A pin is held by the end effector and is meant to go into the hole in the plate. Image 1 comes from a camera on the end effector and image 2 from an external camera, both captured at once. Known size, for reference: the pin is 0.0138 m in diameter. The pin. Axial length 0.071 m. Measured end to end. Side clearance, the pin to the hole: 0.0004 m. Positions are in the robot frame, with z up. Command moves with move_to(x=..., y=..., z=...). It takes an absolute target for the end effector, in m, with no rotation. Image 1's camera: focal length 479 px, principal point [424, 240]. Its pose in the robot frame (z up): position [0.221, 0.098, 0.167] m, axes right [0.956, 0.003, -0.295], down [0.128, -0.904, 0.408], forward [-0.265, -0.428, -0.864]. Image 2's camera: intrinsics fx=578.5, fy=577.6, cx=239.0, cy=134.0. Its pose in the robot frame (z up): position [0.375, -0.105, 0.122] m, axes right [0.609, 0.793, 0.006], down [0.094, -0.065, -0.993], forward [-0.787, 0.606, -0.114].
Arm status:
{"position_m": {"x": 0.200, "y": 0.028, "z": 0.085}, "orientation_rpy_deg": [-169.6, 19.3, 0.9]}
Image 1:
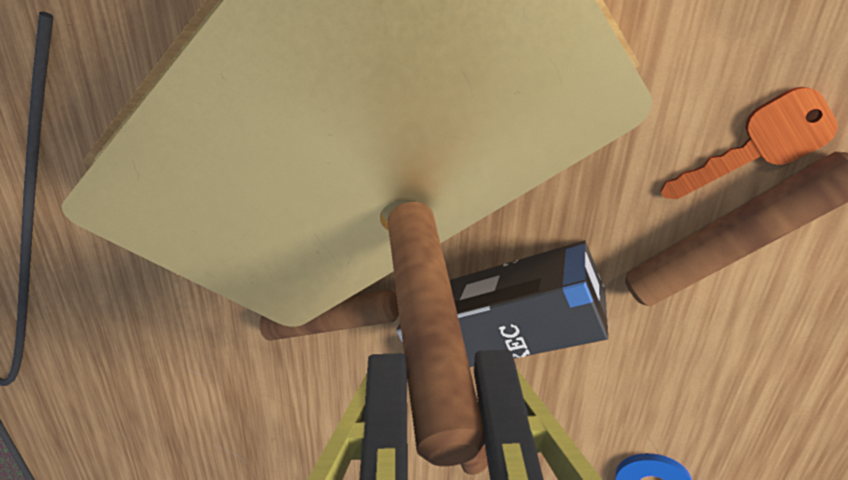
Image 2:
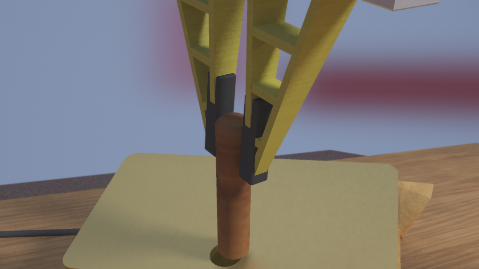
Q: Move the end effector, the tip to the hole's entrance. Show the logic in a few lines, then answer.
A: Now at {"x": 0.200, "y": 0.028, "z": 0.085}
Move by {"x": -0.003, "y": -0.002, "z": -0.002}
x: 0.200 - 0.003 = 0.197
y: 0.028 - 0.002 = 0.026
z: 0.085 - 0.002 = 0.083
Final answer: move_to(x=0.197, y=0.026, z=0.083)
